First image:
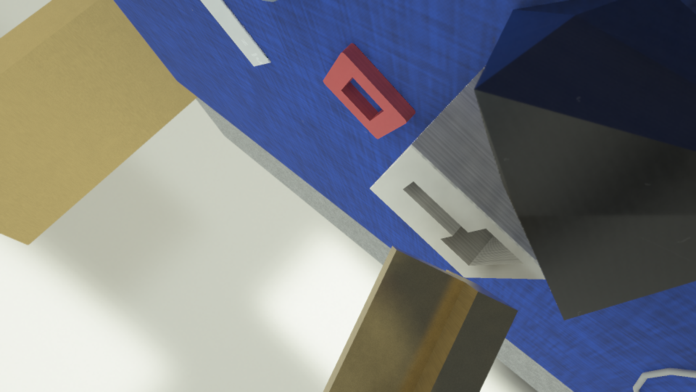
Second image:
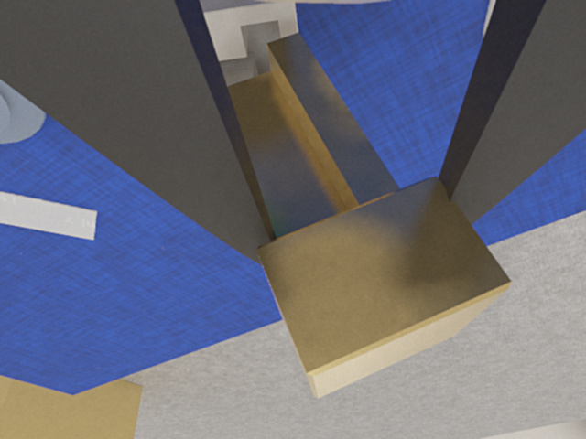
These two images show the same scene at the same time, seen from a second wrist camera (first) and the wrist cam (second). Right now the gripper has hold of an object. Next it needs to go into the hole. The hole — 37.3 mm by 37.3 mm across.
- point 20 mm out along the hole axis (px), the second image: [237, 101]
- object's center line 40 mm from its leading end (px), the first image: [390, 386]
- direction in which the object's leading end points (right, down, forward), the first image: [0.43, -0.90, 0.01]
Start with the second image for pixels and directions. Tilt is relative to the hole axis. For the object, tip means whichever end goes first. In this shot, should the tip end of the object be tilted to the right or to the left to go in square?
It should be tilted to the right.
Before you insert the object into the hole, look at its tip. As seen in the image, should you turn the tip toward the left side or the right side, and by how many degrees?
The right side, 20 degrees
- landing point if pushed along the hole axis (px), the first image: [469, 242]
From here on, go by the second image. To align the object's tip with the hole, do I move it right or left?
left
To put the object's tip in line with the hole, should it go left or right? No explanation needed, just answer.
left
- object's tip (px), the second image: [259, 86]
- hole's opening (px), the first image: [450, 225]
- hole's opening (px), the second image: [239, 73]
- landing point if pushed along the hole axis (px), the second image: [259, 69]
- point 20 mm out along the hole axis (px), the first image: [410, 271]
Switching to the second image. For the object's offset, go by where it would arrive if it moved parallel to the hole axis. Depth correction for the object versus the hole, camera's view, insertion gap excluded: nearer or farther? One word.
farther
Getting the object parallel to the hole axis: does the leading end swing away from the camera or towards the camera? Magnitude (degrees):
away, 8°
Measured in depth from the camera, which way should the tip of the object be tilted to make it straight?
Away from the camera
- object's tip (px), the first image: [444, 271]
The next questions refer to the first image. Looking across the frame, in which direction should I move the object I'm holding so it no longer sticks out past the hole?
To the left.
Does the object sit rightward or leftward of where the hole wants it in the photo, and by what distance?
Rightward, 8.1 mm
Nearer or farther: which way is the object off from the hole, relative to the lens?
Farther
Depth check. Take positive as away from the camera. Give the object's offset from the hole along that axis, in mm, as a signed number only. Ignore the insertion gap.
+1.4
